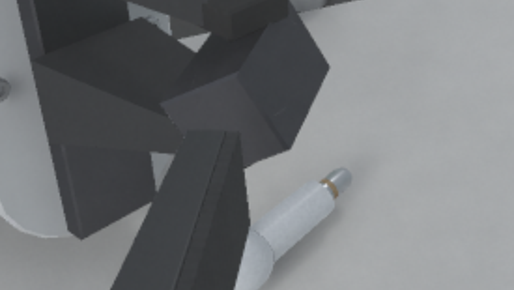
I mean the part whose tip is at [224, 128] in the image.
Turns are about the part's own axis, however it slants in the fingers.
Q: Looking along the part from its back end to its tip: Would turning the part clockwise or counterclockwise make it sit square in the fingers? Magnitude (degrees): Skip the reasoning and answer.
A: counterclockwise, 28.9°
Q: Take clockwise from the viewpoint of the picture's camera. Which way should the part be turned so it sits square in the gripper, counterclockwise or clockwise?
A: clockwise
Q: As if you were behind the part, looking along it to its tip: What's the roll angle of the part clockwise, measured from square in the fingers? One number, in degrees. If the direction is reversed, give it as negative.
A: 28.9
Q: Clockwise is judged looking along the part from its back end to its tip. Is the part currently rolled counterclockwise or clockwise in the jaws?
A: clockwise
